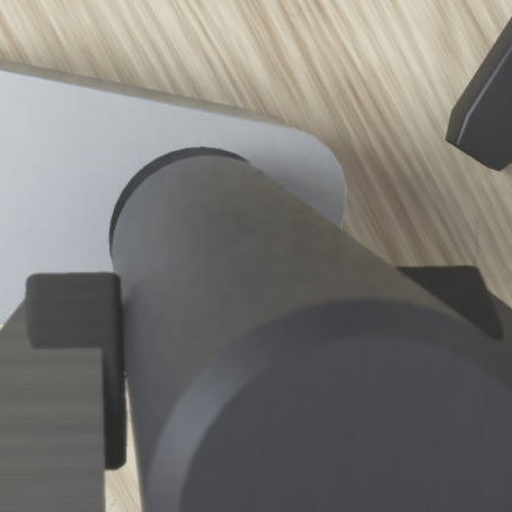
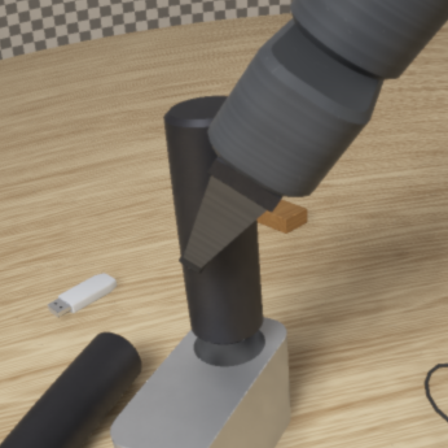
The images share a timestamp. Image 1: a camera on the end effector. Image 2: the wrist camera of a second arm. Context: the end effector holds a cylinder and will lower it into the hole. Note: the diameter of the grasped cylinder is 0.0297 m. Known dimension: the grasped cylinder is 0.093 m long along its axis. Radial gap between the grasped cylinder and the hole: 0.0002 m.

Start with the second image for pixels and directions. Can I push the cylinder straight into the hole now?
Yes. It's lined up and straight, so guide it straight in.
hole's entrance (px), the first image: (200,238)
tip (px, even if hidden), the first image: (207,249)
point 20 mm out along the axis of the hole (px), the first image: (215,264)
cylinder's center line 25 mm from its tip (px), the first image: (229,288)
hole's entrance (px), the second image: (229,343)
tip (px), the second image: (227,325)
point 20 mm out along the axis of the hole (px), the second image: (225,303)
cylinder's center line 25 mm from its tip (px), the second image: (221,273)
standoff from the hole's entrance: 9 mm
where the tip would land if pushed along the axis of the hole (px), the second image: (229,343)
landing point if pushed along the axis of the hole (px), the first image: (200,238)
